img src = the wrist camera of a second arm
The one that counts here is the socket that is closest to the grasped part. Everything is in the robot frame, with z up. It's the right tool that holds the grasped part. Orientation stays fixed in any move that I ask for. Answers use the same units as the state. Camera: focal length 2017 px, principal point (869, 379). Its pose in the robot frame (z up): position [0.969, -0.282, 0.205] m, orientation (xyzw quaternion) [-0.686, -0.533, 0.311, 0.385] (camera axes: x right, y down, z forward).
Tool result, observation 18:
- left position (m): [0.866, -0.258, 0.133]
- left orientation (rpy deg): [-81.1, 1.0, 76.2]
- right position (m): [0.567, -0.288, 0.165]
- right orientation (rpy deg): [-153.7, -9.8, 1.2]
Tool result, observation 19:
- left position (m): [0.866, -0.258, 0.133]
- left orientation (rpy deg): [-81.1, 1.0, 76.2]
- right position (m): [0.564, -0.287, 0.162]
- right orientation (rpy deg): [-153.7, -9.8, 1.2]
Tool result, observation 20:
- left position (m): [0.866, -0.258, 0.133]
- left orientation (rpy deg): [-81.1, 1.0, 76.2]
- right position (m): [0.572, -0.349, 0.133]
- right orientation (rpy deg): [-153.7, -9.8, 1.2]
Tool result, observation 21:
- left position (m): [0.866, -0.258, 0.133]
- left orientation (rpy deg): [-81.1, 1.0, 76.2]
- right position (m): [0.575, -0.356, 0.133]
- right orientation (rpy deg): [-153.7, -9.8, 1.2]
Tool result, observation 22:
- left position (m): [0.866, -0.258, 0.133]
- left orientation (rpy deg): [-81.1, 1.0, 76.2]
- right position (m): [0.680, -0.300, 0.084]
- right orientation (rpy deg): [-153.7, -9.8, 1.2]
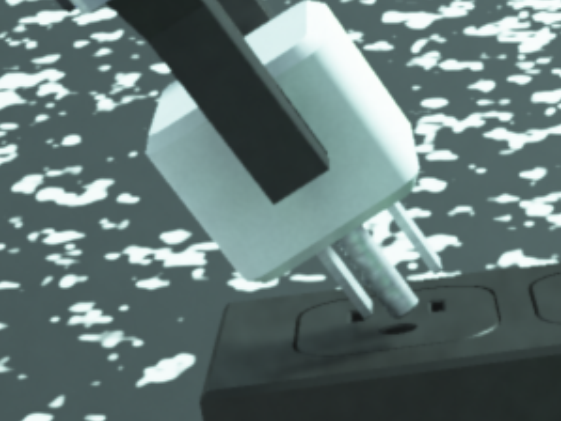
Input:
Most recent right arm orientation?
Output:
[-153.7, -9.8, 1.2]

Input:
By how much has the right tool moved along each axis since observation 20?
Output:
[0.108, 0.049, -0.049]

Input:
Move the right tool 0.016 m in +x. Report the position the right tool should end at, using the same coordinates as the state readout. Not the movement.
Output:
[0.696, -0.300, 0.084]

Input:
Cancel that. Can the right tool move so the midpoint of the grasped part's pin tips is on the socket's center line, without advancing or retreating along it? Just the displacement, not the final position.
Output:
[-0.006, -0.002, -0.001]
